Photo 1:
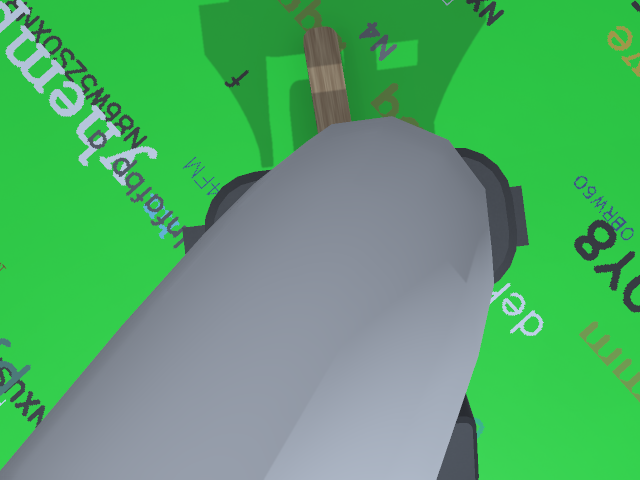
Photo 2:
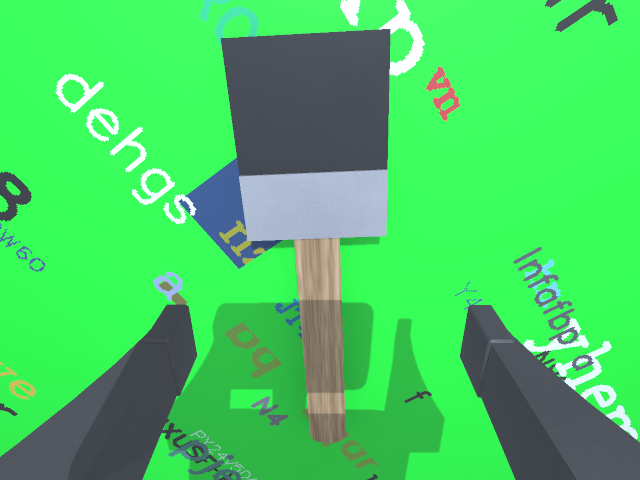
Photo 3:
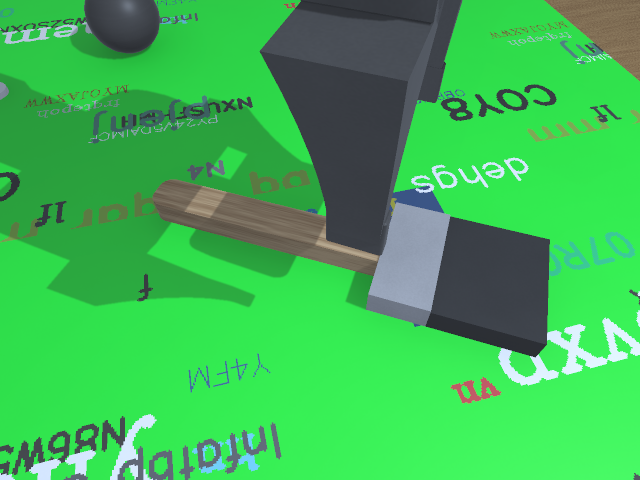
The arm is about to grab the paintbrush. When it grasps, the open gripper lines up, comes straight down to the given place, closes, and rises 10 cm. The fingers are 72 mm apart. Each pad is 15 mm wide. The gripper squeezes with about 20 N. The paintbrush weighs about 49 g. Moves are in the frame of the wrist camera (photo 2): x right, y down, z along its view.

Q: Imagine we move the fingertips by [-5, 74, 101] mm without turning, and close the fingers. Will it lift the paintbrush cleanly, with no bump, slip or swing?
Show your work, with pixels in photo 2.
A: Open fingertips: [245, 427] and [384, 428]
Their height above the table: 7 mm
Way in: clear.
The fingers overlap it by 5 mm from their tips.
Width at the pads: 17 mm
Once gripped, the pads press on it head-on.
Weight: about 49 g
Center of mass: [317, 231], 110 mm horizontally from the middle of where it's gripped
The pads can hold that.
Answer: Yes.

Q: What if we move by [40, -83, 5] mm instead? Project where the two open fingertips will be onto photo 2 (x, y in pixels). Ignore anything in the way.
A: [342, 34] and [600, 31]

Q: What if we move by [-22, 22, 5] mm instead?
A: [121, 404] and [377, 405]

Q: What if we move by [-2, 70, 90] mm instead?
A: [247, 431] and [393, 432]

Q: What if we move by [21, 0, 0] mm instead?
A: [270, 330] and [540, 331]

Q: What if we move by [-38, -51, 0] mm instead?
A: [52, 142] and [320, 140]

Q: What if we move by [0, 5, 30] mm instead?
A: [221, 325] and [431, 326]

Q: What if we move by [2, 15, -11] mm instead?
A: [188, 404] and [490, 406]
